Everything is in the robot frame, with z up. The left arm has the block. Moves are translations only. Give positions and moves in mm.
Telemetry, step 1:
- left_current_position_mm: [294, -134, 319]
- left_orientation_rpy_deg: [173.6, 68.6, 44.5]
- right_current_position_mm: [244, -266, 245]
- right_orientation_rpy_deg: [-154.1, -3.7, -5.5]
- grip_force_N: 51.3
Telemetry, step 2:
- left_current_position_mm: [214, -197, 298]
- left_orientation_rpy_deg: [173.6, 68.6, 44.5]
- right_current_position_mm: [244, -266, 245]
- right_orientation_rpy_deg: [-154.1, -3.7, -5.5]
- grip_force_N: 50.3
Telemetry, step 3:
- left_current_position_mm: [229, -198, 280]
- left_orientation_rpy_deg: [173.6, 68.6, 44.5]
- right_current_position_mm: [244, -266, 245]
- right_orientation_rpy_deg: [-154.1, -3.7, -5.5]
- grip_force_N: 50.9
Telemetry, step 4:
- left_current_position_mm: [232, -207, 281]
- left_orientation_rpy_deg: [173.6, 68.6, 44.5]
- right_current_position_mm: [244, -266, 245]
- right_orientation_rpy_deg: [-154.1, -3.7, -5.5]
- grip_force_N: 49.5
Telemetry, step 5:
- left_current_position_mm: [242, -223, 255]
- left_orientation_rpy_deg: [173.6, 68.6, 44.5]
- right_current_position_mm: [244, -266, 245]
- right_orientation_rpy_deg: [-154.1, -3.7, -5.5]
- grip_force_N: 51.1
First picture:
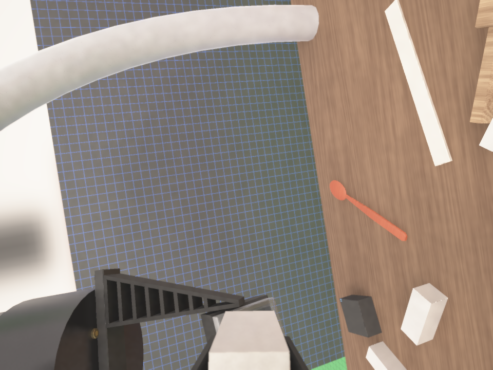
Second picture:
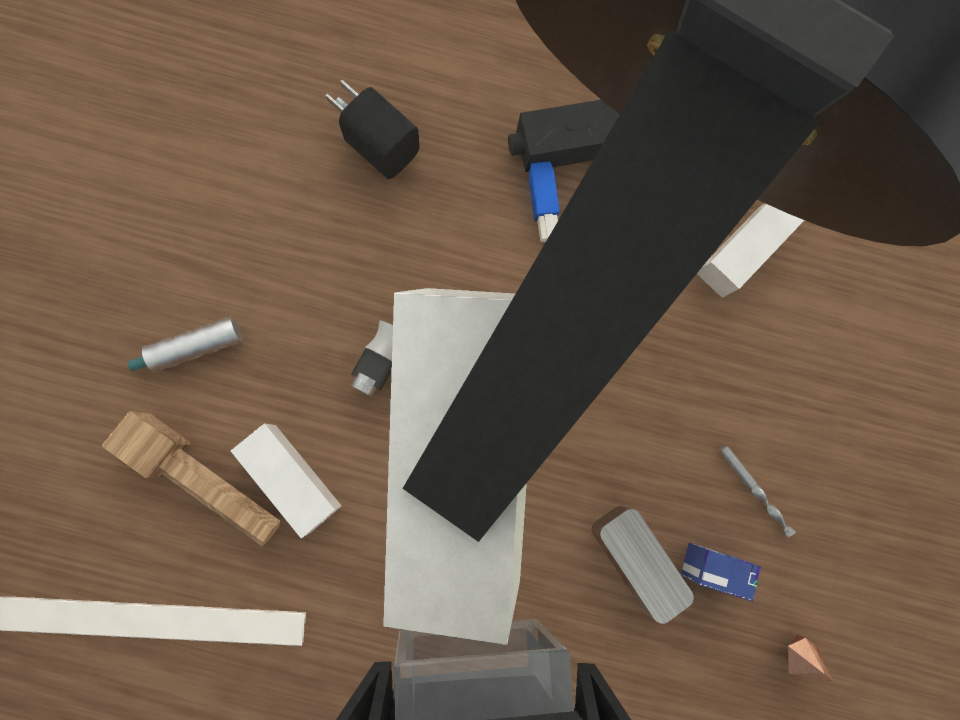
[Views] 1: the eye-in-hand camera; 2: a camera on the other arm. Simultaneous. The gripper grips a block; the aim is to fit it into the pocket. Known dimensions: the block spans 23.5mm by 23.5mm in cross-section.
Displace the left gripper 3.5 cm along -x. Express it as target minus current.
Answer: [-35, 0, 0]
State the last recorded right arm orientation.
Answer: [-154.1, -3.7, -5.5]
